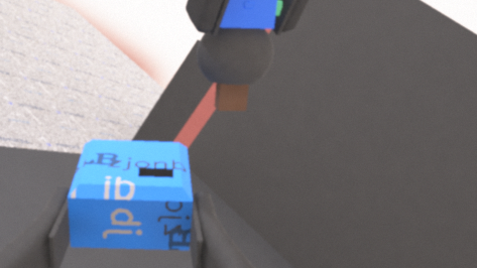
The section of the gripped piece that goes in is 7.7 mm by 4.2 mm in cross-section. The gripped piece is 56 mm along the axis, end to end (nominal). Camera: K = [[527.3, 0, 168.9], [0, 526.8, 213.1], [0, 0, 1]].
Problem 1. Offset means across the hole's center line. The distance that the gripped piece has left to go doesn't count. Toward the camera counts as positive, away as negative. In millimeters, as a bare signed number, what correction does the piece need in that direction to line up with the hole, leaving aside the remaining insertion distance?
22.4
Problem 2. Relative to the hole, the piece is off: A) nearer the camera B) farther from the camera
B
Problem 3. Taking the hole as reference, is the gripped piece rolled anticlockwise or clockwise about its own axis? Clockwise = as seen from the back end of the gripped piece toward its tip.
anticlockwise
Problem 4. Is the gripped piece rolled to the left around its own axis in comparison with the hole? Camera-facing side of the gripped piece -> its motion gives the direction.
no
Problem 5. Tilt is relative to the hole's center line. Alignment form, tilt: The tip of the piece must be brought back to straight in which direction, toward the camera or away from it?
The tip must be brought back 5.2° away from the camera.
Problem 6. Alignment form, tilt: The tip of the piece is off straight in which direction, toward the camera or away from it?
The tip is off straight by 5.2° toward the camera.
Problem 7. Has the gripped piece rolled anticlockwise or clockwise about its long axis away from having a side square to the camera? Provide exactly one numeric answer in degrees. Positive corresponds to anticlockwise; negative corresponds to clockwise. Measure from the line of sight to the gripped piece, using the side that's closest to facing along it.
17.4
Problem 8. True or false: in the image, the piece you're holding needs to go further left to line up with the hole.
True
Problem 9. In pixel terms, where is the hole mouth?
[156, 172]
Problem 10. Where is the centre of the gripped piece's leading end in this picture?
[230, 109]
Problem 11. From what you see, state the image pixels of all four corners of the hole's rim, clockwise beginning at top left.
[138, 167], [173, 168], [173, 177], [138, 176]
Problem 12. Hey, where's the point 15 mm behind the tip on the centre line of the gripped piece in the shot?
[235, 51]
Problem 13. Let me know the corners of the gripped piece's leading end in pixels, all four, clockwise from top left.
[214, 107], [241, 107], [246, 111], [218, 111]
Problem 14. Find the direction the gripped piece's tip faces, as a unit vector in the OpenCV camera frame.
[-0.04, 0.91, 0.42]
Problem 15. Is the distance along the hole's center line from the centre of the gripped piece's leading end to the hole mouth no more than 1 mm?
no
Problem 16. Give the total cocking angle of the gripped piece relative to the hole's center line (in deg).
5.2
